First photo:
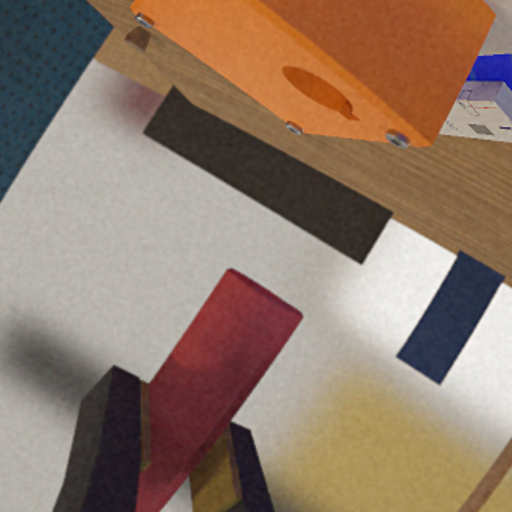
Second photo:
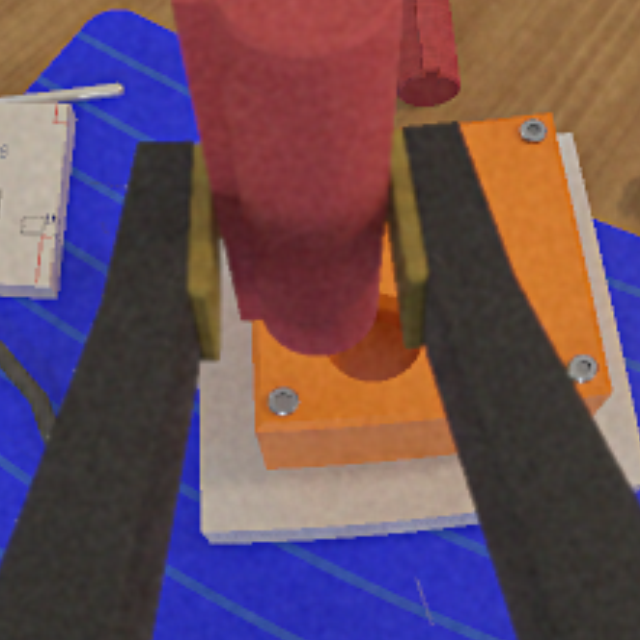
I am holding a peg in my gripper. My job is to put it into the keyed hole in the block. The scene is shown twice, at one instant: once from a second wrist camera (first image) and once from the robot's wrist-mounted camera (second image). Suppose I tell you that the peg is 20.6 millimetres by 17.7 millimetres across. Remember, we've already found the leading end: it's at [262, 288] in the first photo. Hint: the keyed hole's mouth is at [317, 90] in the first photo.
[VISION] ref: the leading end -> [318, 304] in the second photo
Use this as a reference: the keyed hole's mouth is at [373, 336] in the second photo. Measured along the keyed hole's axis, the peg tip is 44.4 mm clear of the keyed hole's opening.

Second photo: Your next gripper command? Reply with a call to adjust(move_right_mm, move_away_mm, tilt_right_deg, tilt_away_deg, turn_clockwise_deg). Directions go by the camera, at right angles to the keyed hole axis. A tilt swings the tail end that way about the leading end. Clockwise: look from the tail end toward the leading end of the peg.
adjust(9.3, 9.7, 0, 0, 0)
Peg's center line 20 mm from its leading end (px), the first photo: [211, 363]
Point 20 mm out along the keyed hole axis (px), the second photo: [376, 302]
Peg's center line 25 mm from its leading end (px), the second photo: [316, 241]
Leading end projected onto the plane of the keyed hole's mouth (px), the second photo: [322, 382]
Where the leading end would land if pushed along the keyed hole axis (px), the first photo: [368, 116]
